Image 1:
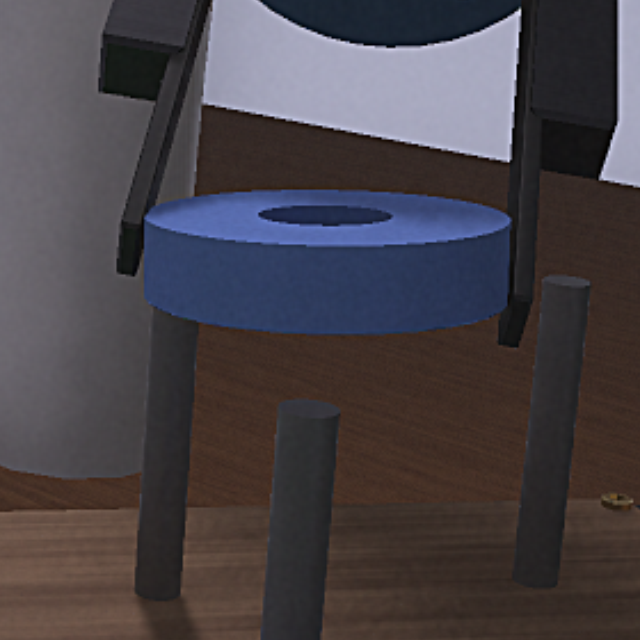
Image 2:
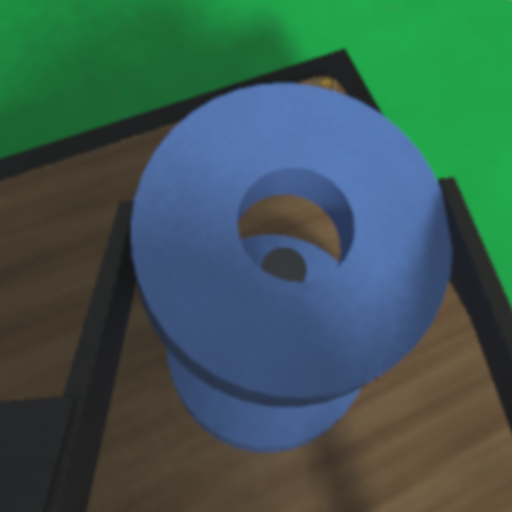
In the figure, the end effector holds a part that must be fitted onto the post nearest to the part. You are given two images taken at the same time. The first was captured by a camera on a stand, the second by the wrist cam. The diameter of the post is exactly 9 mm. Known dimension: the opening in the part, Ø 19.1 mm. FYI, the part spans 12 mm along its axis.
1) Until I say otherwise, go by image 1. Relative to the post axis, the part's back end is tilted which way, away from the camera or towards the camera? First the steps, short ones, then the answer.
Lower end at (323, 296)
10 mm back along its center line: (324, 228)
If it were straight, that would be at (329, 229)
The difference has a component of 0.6 px away from the camera
At about 1.4 px/mm, that's 0.6 / 1.4 = 0.4 mm
Its back end leans asin(0.4 / 10) = 2° that way, so its lower end points towards the camera
So: away

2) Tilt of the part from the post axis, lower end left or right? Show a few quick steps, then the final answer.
Lower end at (323, 296)
10 mm back along its center line: (324, 228)
If it were straight, that would be at (329, 229)
The difference has a component of 4.5 px left
At about 7.05 px/mm, that's 4.5 / 7.05 = 0.6 mm
Its back end leans asin(0.6 / 10) = 3° that way, so its lower end points right
So: right

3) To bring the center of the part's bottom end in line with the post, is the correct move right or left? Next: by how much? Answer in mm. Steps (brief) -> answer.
Lower end at (323, 296), post at (309, 408)
Gap along the axis ≈ 16.5 mm
Pushed straight on, it lands at (314, 406)
Its miss has a component of 5.3 px right
Scale that way ≈ 6.93 px/mm
Offset = 5.3 / 6.93 = 0.8 mm
So: left, 0.8 mm

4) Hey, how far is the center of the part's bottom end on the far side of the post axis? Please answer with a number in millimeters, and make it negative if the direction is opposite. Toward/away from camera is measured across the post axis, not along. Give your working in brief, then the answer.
Image 1: lower end at (323, 296), post at (309, 408)
Image 2: lower end at (286, 245), post at (283, 269)
Let g be the gap along the axis, d the offset away from image 1's camera, and s the offset to the right in image 1
s ≈ 0.8 mm
In image 1 it looks 16.1 mm out along the axis: 0.96 g + 0.29 d = 16.1
In image 2 it looks 4.0 mm out along the axis: 0.32 g - 0.91 d - 0.26 s = 4.0
Solving: g = 16.4 mm, d = 1.2 mm
So: 1.2

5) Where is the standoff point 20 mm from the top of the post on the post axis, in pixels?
(320, 274)

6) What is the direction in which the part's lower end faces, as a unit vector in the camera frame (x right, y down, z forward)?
[0.01, 0.99, 0.16]

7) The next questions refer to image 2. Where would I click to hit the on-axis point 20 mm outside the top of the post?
(291, 231)

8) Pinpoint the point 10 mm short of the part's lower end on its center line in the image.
(295, 226)

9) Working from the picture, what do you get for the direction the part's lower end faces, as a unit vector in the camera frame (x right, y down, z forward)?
[-0.16, 0.51, 0.85]

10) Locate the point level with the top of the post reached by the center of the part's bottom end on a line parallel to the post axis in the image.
(280, 275)

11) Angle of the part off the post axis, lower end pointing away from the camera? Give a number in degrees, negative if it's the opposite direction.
1

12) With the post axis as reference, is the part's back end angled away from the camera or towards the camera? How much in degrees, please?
towards, 1°
